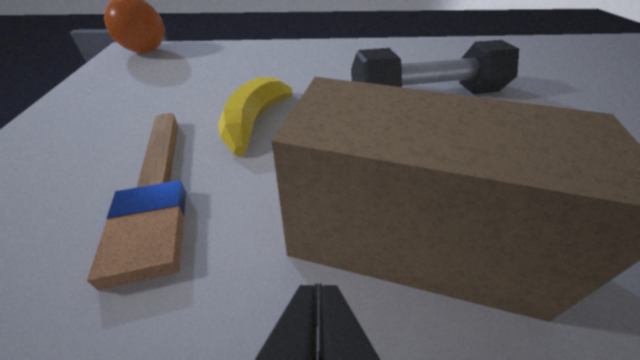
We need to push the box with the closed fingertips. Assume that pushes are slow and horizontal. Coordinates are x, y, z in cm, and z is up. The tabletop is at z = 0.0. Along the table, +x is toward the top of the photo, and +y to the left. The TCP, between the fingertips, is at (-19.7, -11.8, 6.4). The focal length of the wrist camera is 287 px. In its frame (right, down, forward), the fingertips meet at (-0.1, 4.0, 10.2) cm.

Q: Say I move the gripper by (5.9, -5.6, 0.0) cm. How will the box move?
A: It slides along with almost no turn.
